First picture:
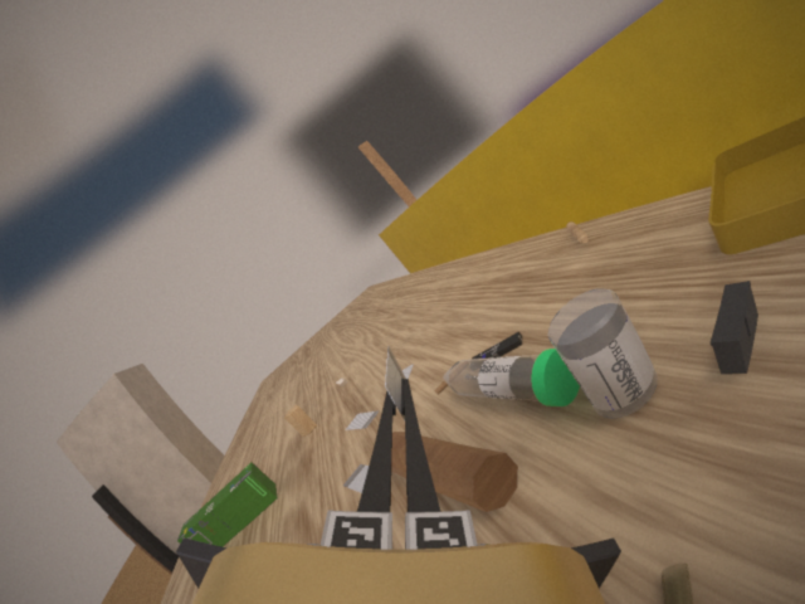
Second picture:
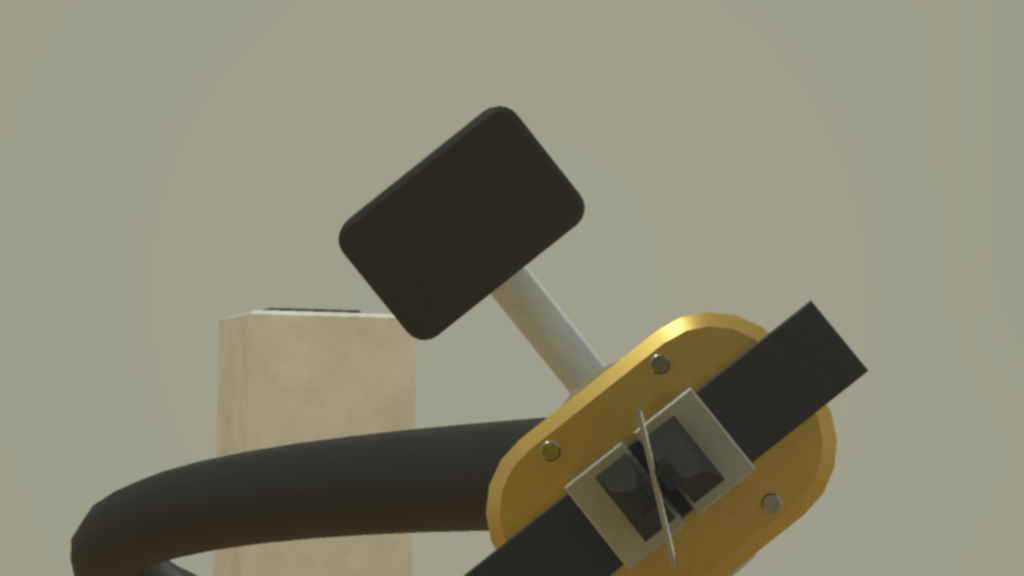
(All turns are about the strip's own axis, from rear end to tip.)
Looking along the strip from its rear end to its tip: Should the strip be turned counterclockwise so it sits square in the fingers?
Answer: No
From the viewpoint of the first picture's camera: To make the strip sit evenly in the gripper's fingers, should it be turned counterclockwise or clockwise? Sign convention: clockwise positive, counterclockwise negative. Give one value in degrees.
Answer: 26
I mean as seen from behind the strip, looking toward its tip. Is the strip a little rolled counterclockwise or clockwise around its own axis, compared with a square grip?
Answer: Counterclockwise
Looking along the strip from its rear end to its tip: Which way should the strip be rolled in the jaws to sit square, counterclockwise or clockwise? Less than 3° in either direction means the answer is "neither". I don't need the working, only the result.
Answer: Clockwise
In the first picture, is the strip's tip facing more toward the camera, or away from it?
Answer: Away
